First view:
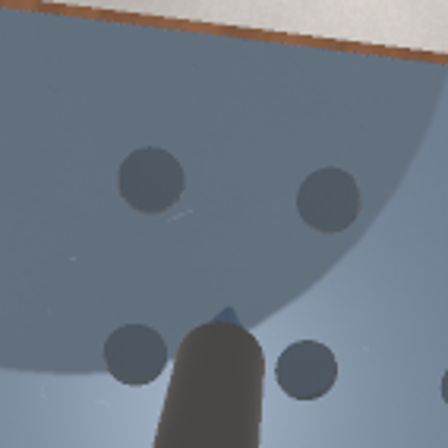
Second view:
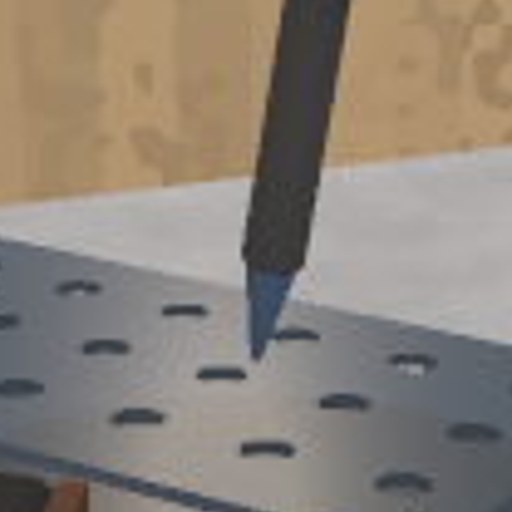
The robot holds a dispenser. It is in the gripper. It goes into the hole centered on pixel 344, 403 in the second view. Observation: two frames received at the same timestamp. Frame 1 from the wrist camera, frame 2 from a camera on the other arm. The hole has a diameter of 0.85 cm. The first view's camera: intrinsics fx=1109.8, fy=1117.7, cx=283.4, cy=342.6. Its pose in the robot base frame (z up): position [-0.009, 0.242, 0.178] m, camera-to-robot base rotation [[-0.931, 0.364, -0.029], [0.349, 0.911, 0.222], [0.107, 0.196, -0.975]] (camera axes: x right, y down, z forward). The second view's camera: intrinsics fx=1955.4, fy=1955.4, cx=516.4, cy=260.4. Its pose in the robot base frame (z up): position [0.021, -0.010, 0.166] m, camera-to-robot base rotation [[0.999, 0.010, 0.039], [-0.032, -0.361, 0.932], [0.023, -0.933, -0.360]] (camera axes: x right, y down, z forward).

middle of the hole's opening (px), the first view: [135, 355]
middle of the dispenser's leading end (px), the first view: [228, 312]
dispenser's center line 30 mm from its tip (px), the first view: [211, 419]
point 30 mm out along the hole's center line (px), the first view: [126, 436]
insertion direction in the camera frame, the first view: [-0.10, -0.28, 0.96]
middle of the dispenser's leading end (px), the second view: [255, 359]
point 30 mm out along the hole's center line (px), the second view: [350, 220]
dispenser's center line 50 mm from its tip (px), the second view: [310, 42]
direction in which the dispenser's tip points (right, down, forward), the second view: [-0.19, 0.96, 0.22]
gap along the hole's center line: 7.7 mm
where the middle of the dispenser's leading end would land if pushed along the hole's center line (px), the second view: [254, 406]
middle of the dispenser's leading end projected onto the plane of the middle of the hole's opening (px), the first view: [225, 297]
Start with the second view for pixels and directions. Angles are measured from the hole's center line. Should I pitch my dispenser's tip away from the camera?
Yes.
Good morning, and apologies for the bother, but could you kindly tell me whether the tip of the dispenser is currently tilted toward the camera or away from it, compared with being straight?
Toward
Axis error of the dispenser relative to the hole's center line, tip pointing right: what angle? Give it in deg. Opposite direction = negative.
-8.1
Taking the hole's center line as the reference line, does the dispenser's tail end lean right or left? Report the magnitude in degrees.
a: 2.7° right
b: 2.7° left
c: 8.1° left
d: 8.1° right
d
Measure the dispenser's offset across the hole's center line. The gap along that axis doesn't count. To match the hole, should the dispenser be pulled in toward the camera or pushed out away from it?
Pushed out
